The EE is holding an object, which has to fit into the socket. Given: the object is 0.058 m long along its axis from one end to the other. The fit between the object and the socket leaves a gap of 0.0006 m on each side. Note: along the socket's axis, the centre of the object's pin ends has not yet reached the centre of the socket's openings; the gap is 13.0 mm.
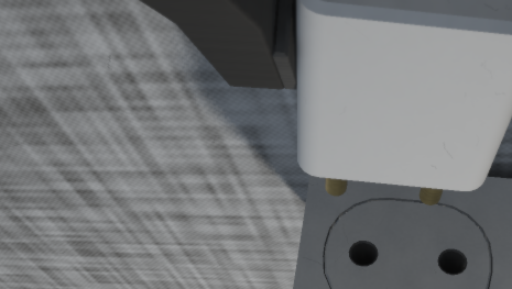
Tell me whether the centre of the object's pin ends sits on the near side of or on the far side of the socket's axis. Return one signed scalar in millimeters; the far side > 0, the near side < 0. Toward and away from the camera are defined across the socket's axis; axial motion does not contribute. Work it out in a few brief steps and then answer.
Leading end at (382, 192), socket at (407, 257)
Gap along the axis ≈ 13.0 mm
Pushed straight in, it lands at (379, 224)
Its miss has a component of 29.4 px to the far side
Scale that way ≈ 4.08 px/mm
Offset = 29.4 / 4.08 = 7.2 mm
So: 7.2

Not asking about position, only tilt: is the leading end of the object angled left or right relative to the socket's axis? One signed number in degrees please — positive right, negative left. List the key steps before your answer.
Leading end at (382, 192)
50 mm back along its center line: (418, 9)
If it were straight, that would be at (399, 5)
The difference has a component of 19.7 px right
At about 7.07 px/mm, that's 19.7 / 7.07 = 2.8 mm
Its back end leans asin(2.8 / 50) = 3° that way, so its leading end points left
So: -3

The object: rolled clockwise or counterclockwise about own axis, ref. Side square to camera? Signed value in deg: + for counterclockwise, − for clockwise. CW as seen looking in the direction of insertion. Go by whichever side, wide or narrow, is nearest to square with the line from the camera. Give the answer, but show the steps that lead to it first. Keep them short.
Across its leading end, its midline runs from (325, 187) to (439, 198)
Square to the camera, that would run from (326, 181) to (439, 203)
So it's rolled about 6° counterclockwise
So: 6

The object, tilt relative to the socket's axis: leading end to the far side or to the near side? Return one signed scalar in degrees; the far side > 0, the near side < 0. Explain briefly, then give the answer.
Leading end at (382, 192)
50 mm back along its center line: (418, 9)
If it were straight, that would be at (399, 5)
The difference has a component of 1.3 px to the near side
At about 5.23 px/mm, that's 1.3 / 5.23 = 0.2 mm
Its back end leans asin(0.2 / 50) = 0° that way
So: 0

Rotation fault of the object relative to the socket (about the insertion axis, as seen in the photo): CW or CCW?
CCW
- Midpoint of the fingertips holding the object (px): (411, 64)
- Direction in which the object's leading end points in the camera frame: [-0.07, 0.43, 0.90]
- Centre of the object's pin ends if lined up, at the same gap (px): (413, 227)
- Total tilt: 3°
